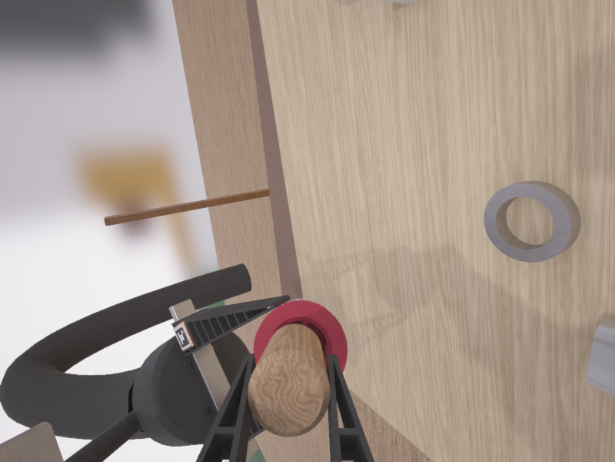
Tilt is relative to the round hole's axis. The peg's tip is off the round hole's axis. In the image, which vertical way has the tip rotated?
Up

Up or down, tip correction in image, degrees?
Down 3°

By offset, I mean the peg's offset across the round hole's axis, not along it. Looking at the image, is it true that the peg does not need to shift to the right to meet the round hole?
No

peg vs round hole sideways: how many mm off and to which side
2.4 mm, left
